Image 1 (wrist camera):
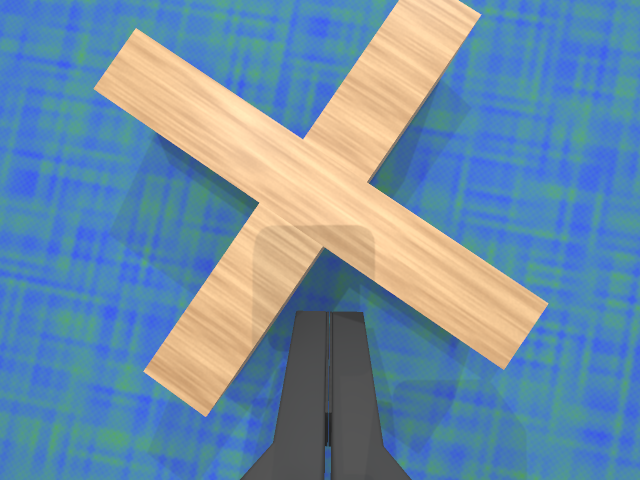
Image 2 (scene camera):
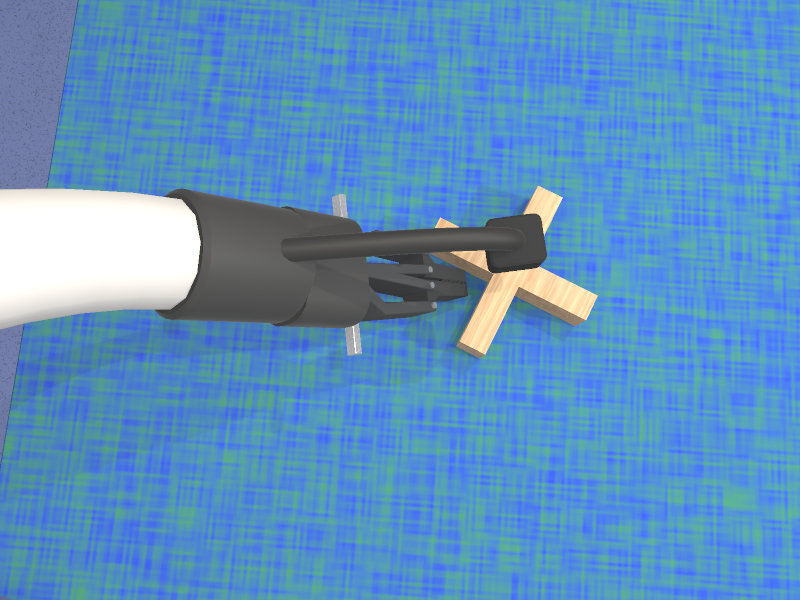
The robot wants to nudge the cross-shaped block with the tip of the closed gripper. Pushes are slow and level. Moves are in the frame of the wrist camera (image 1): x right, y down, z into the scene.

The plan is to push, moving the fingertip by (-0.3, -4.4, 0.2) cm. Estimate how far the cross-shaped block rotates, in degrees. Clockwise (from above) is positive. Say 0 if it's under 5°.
0
